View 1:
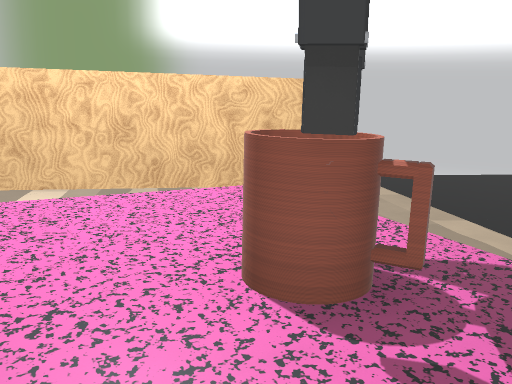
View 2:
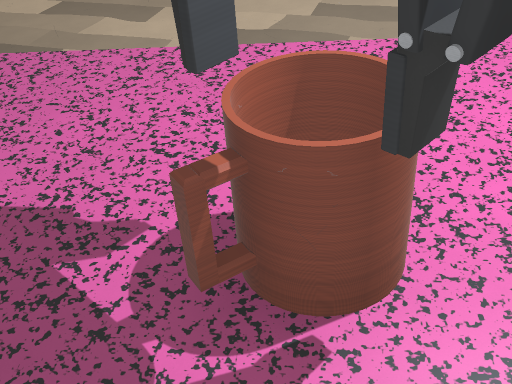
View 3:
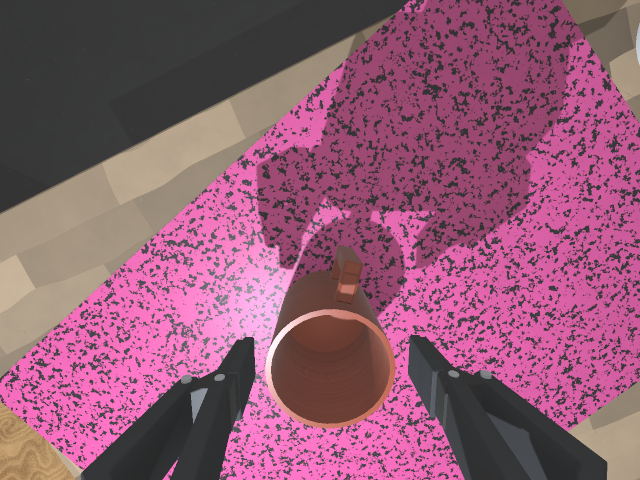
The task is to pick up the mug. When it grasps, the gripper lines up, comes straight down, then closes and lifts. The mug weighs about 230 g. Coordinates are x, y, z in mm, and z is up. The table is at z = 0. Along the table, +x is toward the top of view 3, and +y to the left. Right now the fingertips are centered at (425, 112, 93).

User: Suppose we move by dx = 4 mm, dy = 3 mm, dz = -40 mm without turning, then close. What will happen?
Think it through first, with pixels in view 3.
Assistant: Open fingertips: (262, 322) and (388, 320)
Their height above the table: 53 mm
Way in: clear.
The fingers overlap it by 36 mm from their tips.
Width at the pads: 79 mm
Once gripped, the pads press on it about 10° from head-on.
Weight: about 230 g
Center of mass: (328, 325), 11 mm horizontally from the middle of where it's gripped
The pads can hold that.
Answer: It's held firmly, and lifts cleanly.

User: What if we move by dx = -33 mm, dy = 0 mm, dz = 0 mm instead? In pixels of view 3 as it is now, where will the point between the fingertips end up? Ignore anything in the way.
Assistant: (331, 404)

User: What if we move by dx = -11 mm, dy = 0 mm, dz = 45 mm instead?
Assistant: (337, 433)

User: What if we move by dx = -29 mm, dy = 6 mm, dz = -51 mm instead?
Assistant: (320, 354)

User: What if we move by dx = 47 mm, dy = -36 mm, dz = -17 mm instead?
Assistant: (387, 272)
